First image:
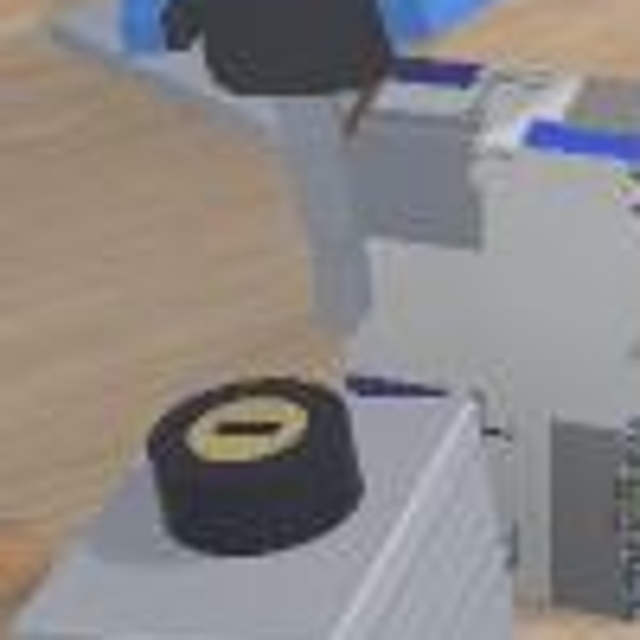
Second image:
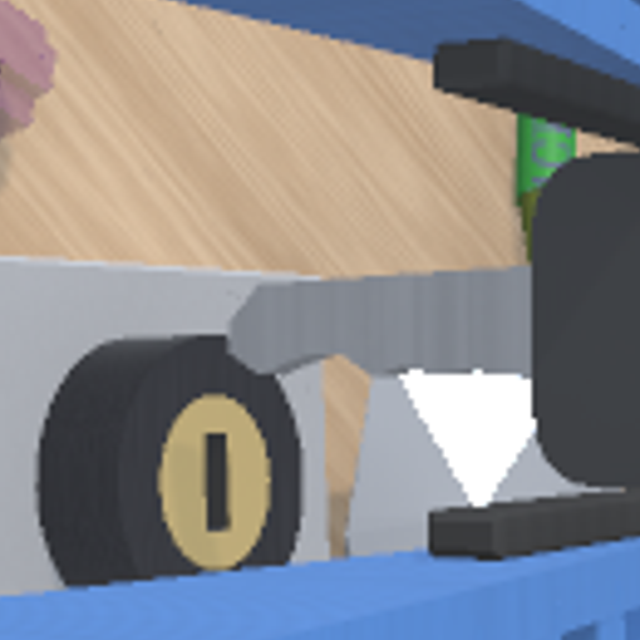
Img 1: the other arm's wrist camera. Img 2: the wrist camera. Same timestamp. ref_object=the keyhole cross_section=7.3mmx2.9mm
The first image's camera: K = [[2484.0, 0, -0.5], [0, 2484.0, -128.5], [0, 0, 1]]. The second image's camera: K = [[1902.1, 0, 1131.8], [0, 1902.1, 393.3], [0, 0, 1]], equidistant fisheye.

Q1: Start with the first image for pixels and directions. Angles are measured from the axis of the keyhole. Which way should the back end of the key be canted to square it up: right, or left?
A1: It should be canted left.

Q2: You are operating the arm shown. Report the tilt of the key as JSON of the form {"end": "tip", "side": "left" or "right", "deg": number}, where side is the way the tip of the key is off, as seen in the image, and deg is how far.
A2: {"end": "tip", "side": "left", "deg": 2}

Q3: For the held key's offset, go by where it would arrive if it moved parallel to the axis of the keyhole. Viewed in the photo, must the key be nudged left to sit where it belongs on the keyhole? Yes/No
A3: Yes

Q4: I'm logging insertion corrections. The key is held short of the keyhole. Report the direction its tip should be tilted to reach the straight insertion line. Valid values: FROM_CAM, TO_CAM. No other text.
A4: FROM_CAM

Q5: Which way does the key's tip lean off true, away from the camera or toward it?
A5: Toward

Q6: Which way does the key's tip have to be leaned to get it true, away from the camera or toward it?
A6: Away

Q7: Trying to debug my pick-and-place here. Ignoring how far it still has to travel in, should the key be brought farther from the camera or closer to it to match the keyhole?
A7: Closer
